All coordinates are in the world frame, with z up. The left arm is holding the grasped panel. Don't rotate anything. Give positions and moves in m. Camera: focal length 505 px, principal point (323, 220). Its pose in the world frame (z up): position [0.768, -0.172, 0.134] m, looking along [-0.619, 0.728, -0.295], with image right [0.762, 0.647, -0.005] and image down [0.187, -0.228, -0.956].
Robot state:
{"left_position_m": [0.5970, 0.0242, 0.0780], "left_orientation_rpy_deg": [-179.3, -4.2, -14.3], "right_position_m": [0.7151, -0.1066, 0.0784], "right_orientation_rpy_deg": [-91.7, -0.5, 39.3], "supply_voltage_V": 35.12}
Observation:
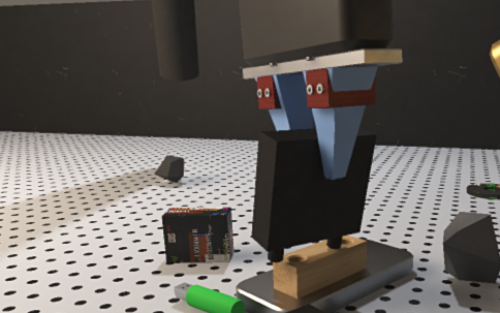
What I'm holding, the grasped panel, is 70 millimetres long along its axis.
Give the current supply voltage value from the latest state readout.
35.12 V
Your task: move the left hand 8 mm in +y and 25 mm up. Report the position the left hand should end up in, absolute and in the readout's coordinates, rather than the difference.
[0.5970, 0.0322, 0.1030]
